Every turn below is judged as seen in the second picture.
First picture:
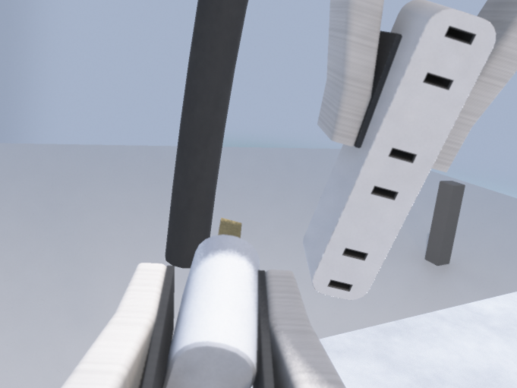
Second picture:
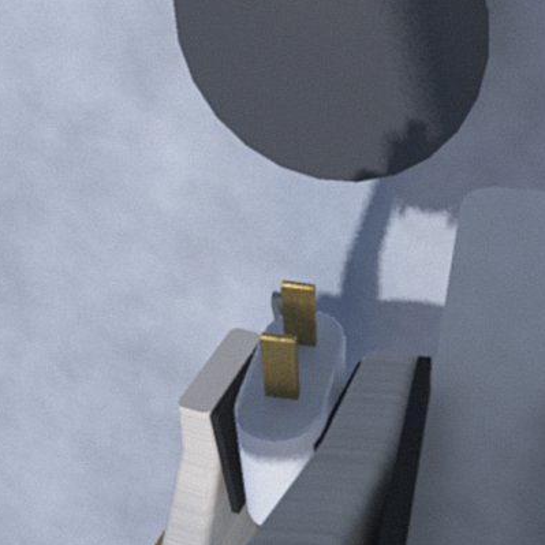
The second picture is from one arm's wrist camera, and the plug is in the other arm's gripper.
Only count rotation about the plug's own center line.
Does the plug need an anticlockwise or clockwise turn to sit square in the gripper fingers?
clockwise

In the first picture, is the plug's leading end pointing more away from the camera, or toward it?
away
